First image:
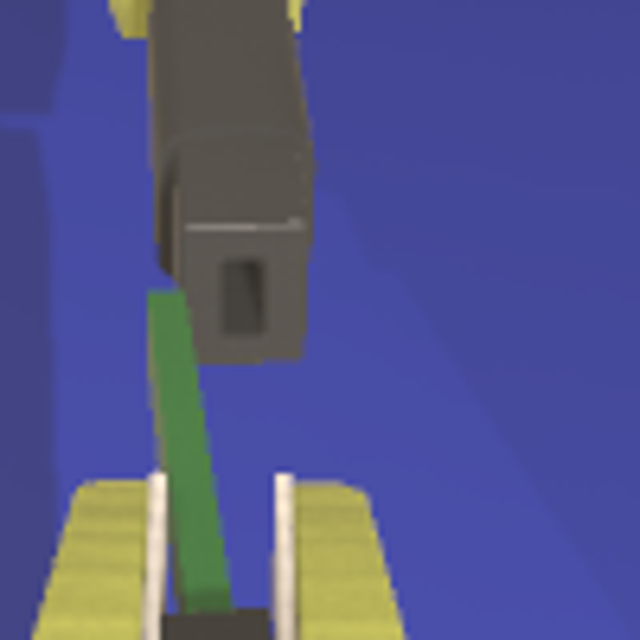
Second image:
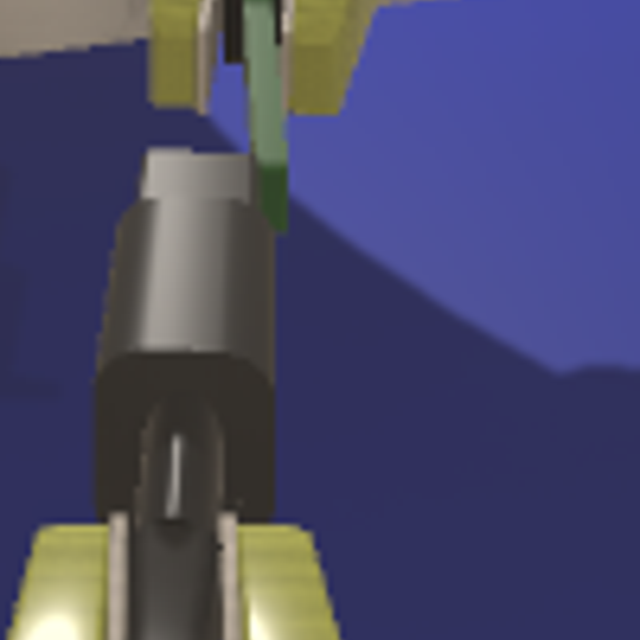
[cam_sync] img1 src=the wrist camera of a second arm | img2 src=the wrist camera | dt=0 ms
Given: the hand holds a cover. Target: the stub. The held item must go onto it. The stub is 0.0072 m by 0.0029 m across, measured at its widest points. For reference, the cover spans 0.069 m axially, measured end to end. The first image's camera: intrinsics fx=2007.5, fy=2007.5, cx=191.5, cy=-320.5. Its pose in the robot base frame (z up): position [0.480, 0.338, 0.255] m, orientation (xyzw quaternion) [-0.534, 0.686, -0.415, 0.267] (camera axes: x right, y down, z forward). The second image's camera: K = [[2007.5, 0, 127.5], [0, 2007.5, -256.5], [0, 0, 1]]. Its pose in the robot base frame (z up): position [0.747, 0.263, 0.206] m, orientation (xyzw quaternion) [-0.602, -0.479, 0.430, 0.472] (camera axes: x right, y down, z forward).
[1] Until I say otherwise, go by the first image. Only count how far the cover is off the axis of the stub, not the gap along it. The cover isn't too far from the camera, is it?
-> Yes, it is.
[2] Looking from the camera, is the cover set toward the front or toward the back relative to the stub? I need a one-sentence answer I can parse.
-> It is set toward the back.
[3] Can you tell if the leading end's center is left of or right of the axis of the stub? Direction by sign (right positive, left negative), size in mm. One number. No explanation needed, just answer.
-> 6.4
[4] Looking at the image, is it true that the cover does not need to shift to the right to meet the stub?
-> Yes
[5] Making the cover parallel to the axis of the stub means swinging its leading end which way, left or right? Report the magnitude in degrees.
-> 4° right
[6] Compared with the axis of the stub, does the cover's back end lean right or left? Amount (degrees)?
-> 4° right
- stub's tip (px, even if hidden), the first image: (165, 325)
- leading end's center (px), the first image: (243, 297)
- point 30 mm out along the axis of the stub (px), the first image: (136, 112)
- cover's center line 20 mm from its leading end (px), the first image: (227, 137)
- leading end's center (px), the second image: (199, 224)
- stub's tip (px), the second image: (272, 202)
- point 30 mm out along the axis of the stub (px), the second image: (291, 429)
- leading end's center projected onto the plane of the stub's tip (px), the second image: (199, 204)
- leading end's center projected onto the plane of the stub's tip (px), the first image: (248, 322)
